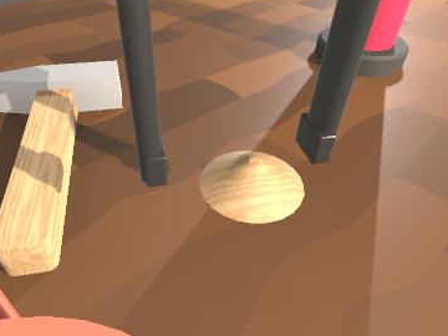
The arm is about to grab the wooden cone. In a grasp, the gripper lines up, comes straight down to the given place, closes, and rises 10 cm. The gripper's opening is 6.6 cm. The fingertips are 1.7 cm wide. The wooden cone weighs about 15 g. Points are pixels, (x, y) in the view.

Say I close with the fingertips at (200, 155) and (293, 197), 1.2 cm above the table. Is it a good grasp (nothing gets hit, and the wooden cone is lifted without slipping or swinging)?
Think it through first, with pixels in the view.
Way in: clear.
The fingers overlap it by 0.7 cm from their tips.
They meet a corner or a slope.
That's too steep for friction to hold.
Answer: No.
